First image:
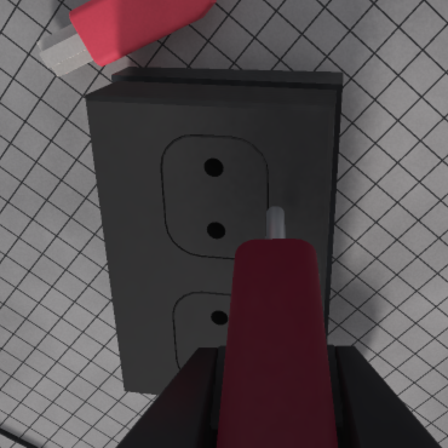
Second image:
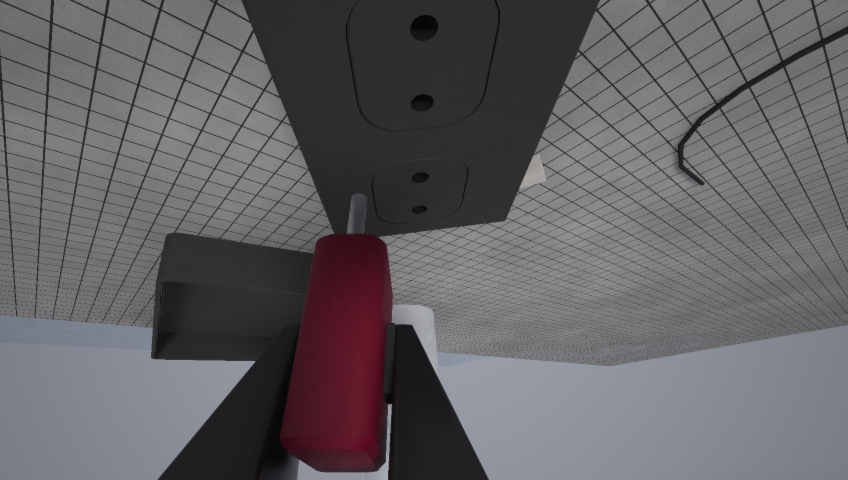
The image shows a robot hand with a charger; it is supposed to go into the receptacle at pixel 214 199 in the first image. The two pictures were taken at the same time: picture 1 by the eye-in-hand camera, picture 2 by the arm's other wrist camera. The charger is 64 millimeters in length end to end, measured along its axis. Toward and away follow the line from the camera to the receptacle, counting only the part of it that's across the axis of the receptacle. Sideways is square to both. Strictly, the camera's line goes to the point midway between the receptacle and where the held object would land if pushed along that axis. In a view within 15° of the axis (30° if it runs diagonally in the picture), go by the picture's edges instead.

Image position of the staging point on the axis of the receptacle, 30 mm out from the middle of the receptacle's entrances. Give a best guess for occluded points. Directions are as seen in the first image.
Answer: (179, 257)
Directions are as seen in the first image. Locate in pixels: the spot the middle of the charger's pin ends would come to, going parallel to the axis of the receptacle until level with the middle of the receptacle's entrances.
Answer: (280, 223)
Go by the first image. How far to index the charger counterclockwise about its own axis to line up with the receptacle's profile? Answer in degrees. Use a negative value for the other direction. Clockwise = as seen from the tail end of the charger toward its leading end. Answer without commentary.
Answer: 0
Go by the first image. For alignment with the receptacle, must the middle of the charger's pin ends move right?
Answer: no
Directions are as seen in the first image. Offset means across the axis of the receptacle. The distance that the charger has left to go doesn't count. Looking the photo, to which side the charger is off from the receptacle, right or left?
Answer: Right
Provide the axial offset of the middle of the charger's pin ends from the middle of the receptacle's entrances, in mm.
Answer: 9.9
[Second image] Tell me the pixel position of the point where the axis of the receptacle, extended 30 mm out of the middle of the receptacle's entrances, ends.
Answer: (434, 281)
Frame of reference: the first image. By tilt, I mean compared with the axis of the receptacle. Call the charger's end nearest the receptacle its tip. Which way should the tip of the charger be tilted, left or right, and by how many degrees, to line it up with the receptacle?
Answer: Right, 12 degrees
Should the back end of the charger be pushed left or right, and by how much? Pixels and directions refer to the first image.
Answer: Left, 12°
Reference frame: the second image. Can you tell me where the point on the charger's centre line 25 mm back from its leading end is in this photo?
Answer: (355, 294)
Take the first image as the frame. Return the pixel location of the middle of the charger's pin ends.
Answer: (275, 241)
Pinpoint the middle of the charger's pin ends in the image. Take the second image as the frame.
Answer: (363, 219)
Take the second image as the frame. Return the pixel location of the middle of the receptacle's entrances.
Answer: (419, 194)
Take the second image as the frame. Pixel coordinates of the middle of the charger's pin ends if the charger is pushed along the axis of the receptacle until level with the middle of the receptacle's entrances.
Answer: (360, 191)
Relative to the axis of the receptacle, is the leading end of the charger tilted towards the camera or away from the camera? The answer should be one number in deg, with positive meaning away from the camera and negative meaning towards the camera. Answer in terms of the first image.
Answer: -7
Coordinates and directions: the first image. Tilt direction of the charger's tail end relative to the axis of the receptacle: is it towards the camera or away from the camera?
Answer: away
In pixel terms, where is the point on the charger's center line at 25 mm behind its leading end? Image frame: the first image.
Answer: (276, 319)
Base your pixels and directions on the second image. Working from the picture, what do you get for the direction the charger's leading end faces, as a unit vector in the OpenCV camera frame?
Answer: [-0.01, -0.81, 0.58]
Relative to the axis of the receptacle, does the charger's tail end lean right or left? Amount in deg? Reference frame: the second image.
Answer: 8° left
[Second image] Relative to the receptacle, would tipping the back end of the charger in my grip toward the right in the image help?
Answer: Yes
